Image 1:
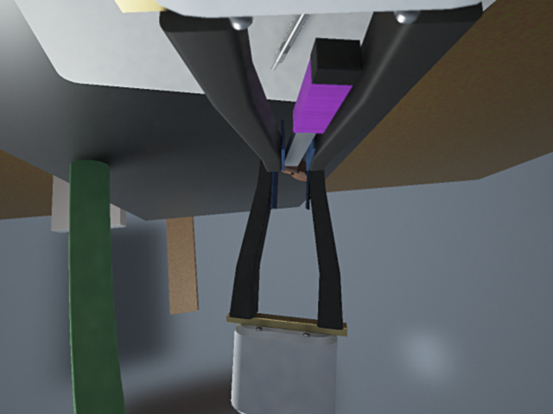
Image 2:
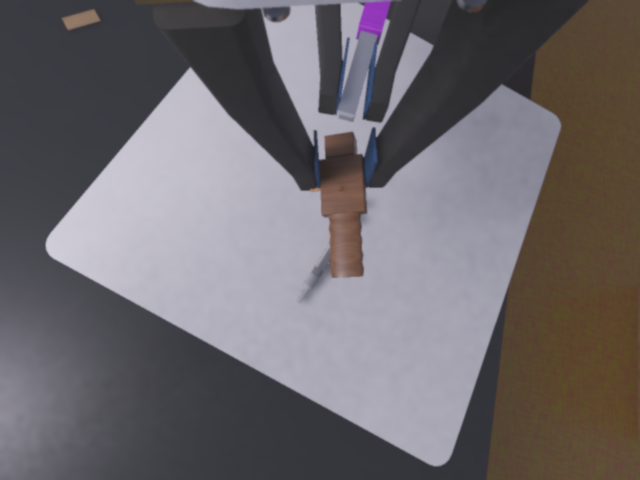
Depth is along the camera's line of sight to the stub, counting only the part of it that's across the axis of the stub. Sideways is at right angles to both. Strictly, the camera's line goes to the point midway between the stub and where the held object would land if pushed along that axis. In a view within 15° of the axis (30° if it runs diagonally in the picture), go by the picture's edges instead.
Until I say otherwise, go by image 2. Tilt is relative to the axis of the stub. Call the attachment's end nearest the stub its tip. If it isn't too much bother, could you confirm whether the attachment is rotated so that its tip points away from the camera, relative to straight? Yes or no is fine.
No
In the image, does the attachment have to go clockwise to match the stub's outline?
Yes.
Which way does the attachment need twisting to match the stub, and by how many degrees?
Clockwise, 19°
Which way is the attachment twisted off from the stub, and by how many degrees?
Counterclockwise, 19°
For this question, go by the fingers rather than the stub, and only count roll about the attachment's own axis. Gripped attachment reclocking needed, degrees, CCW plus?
-14°
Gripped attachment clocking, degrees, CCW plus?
+14°
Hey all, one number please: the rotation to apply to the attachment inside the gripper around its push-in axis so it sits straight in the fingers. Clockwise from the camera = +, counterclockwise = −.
14°
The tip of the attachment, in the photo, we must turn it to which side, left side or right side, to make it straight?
right
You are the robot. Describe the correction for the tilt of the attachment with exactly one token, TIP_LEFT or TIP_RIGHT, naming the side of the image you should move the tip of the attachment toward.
TIP_RIGHT
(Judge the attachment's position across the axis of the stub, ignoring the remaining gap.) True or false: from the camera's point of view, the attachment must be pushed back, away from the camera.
False
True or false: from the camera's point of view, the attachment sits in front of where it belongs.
False
